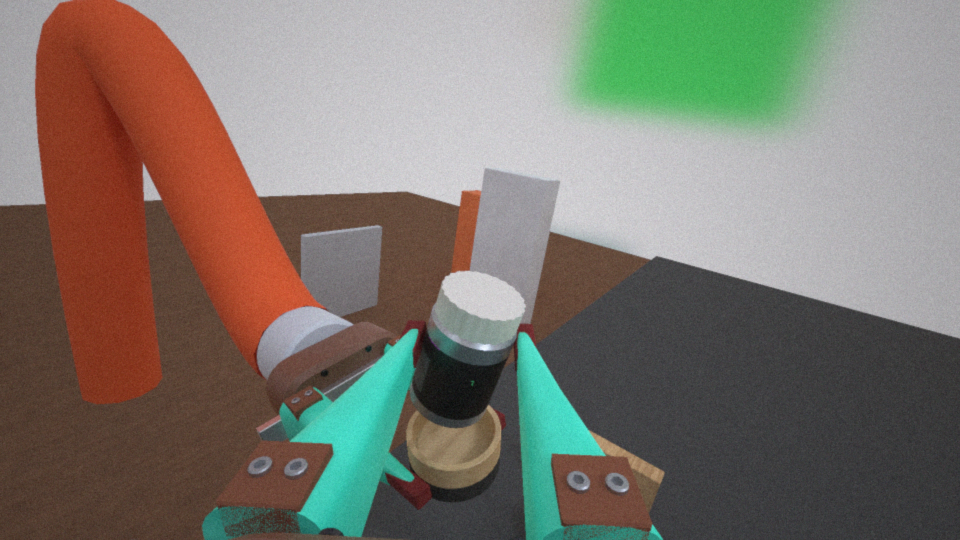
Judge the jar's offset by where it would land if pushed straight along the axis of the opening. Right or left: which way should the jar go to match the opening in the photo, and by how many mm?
Right, 2.2 mm
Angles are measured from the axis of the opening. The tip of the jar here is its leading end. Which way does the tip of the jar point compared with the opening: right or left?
Left
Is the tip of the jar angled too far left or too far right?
Too far left
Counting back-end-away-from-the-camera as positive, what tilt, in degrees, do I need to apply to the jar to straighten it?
2.9 degrees
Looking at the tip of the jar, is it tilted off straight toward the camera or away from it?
Away
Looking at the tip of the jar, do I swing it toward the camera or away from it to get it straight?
Toward
